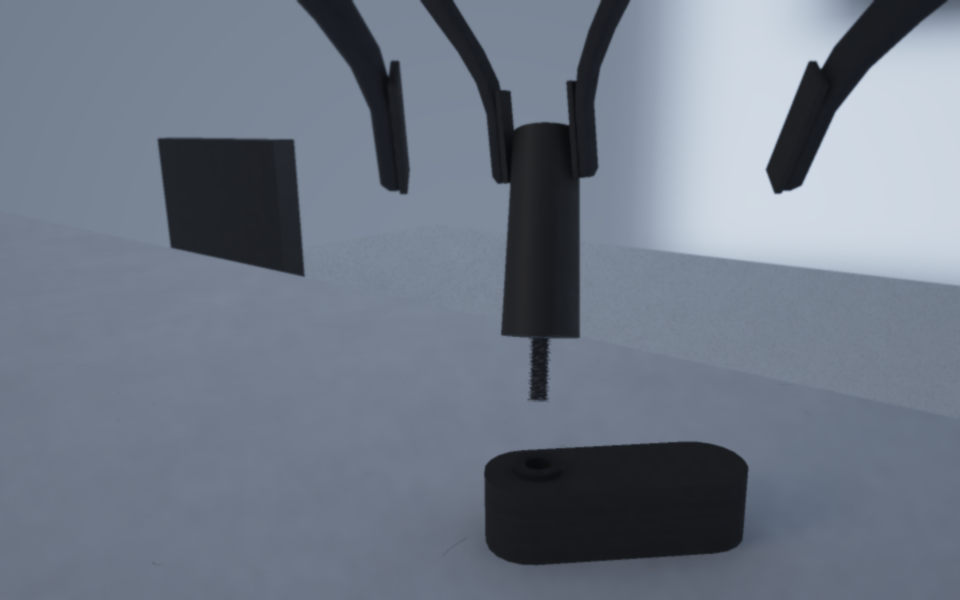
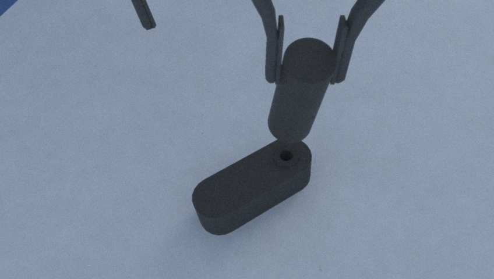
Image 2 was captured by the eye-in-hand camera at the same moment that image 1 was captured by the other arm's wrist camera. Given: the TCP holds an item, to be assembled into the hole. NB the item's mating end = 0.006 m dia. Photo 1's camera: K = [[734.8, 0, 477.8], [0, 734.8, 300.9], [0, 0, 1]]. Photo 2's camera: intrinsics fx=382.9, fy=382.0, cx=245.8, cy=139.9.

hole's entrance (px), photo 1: x=537, y=462
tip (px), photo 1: x=538, y=401
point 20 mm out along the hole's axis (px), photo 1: x=538, y=389
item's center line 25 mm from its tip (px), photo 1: x=541, y=303
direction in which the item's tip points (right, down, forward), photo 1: [-0.04, 1.00, -0.09]
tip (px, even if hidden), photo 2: x=285, y=135
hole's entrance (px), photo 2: x=286, y=155
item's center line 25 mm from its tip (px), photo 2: x=292, y=114
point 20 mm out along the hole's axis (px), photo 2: x=285, y=130
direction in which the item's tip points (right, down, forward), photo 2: [-0.02, 0.34, 0.94]
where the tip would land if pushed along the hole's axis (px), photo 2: x=285, y=155
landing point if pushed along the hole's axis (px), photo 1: x=538, y=462
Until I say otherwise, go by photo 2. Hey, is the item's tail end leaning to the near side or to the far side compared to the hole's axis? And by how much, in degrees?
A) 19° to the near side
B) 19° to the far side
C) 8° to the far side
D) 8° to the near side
A
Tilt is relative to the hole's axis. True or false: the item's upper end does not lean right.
false
